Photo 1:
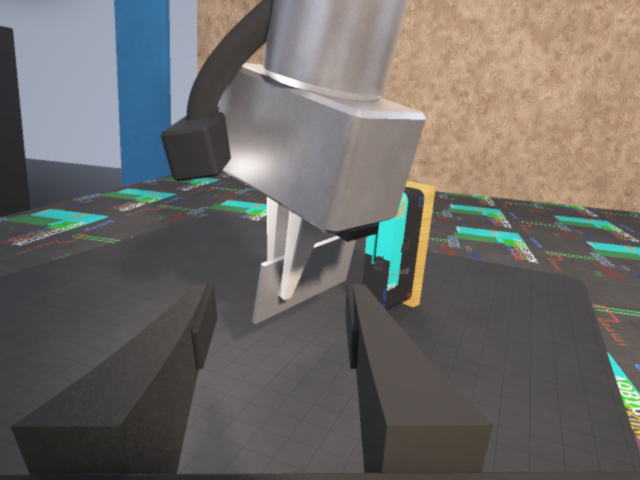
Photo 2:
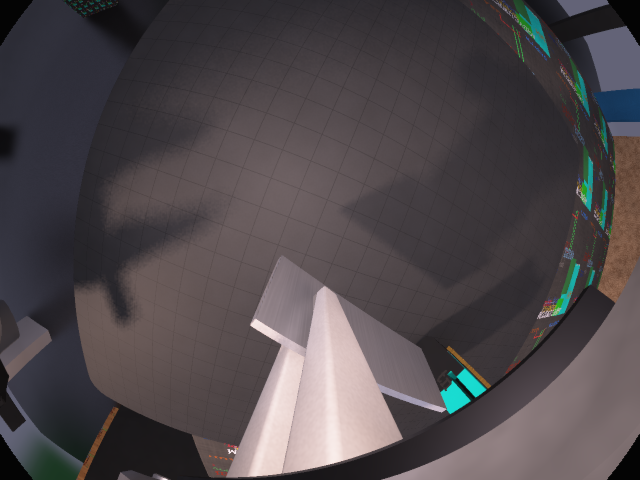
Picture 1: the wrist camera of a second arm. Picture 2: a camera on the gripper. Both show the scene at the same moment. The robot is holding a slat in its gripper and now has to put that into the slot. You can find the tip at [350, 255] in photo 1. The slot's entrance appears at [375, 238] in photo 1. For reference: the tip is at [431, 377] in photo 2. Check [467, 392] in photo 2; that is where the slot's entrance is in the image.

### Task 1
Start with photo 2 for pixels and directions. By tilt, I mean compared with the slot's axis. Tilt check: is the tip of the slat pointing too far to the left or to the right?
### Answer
right
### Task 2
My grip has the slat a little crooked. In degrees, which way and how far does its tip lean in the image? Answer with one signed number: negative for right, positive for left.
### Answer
-4°
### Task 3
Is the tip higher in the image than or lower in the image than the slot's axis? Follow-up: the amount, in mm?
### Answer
Higher, 4 mm
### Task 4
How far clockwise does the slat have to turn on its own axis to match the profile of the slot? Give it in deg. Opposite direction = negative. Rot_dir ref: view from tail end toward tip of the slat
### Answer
-12
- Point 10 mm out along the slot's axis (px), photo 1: [367, 240]
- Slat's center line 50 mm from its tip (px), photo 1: [299, 276]
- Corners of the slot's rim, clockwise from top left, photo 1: [377, 211], [380, 212], [374, 264], [371, 262]
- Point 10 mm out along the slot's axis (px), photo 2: [461, 389]
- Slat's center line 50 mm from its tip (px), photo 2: [352, 335]
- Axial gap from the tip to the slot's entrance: 33 mm
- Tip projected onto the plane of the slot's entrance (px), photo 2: [456, 392]
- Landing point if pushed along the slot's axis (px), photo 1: [379, 247]
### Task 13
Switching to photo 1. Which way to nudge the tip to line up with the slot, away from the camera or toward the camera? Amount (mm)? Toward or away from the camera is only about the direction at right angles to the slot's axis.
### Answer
Away, 1 mm
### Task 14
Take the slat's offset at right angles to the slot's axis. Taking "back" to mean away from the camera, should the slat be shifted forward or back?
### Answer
back
